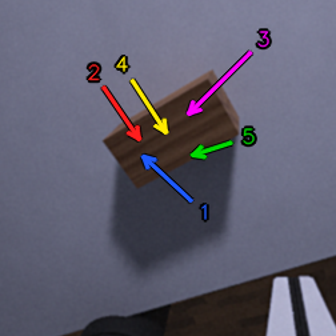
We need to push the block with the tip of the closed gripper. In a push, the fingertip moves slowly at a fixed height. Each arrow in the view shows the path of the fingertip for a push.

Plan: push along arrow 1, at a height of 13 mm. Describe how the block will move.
It slides, and turns clockwise by about 15° (seen from above).
